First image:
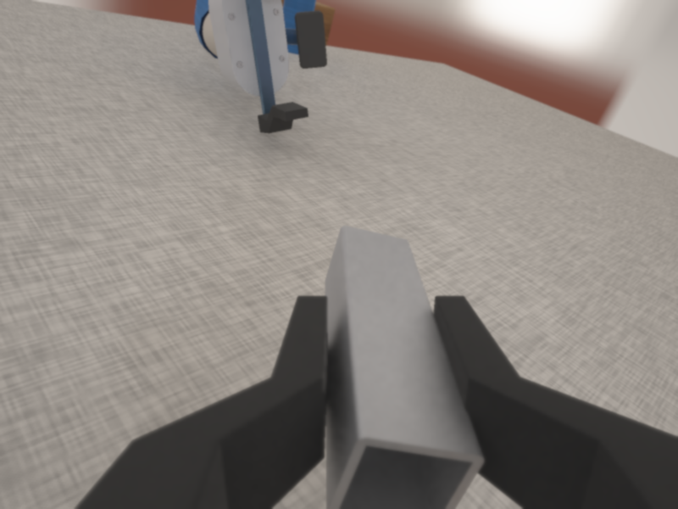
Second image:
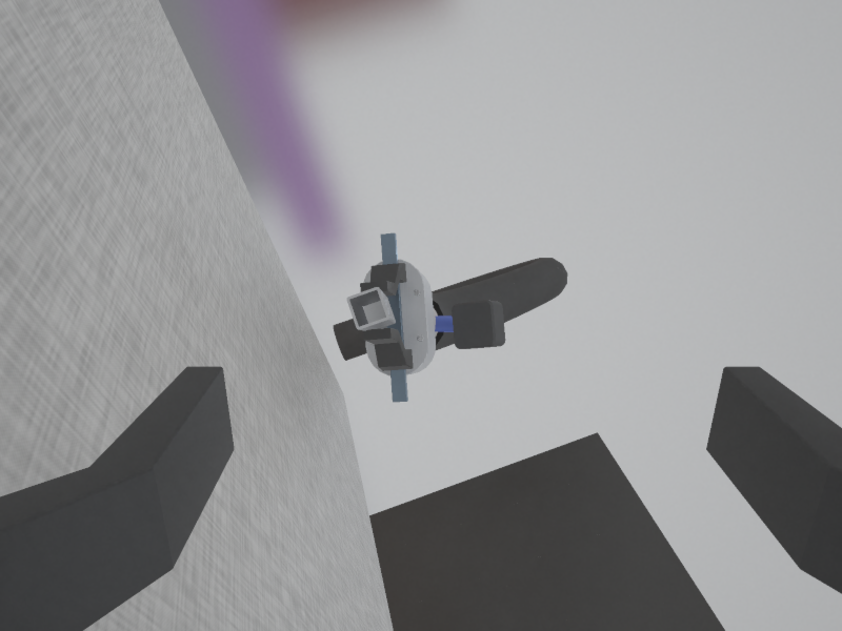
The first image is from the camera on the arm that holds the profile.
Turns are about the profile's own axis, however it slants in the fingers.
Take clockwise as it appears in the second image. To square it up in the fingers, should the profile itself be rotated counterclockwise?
No
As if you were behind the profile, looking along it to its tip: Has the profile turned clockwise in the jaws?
Yes
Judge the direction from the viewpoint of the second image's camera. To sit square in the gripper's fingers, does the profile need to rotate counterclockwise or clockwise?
Clockwise
